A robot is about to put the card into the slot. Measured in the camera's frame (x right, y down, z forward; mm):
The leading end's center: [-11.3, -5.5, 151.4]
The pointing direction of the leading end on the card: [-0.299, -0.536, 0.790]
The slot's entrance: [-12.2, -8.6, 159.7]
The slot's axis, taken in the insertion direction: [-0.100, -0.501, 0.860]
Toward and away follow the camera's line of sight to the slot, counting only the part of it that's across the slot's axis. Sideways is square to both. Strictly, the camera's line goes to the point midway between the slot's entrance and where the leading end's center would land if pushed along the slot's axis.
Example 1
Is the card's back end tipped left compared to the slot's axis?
no

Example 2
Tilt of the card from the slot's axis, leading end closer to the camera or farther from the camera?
closer

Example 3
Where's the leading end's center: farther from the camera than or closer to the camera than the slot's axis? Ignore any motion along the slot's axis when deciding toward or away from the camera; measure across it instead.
closer
